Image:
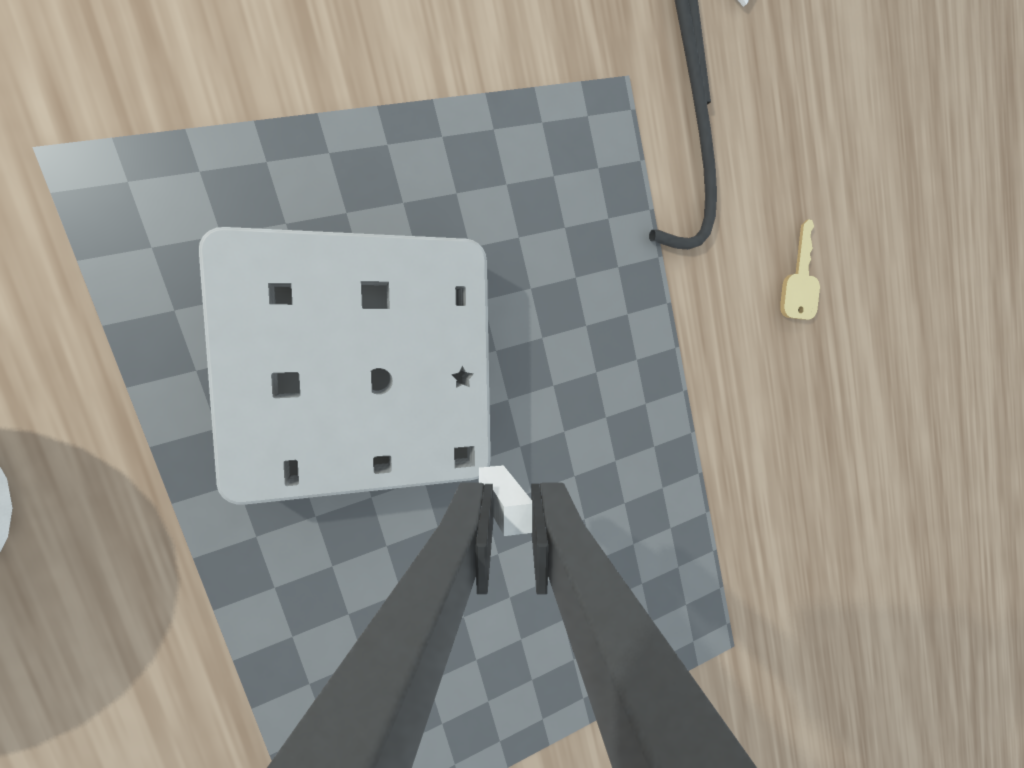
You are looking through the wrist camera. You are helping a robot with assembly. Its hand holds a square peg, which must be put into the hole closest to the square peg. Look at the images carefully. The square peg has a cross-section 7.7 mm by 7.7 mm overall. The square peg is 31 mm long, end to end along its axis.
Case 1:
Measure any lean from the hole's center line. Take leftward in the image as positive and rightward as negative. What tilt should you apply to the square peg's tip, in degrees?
3°
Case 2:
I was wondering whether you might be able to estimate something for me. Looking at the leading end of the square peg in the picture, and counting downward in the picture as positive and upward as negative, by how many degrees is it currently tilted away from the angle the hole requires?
-3°
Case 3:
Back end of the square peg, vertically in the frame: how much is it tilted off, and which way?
3°, down
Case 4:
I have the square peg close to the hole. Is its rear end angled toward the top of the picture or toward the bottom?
Bottom
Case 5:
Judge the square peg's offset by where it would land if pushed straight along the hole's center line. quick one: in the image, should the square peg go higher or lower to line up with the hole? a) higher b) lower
b
